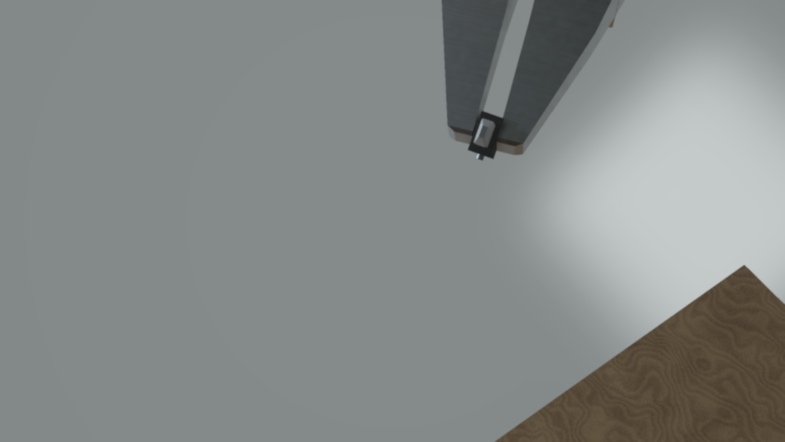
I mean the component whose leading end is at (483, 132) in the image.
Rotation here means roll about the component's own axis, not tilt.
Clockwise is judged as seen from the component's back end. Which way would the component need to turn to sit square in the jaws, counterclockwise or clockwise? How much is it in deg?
6 deg clockwise
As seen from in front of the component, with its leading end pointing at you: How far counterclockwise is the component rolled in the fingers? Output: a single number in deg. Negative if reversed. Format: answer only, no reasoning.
-6
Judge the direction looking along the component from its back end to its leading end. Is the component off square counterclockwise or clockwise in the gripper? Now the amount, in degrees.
6 deg counterclockwise
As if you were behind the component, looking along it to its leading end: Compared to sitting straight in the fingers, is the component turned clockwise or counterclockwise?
Counterclockwise
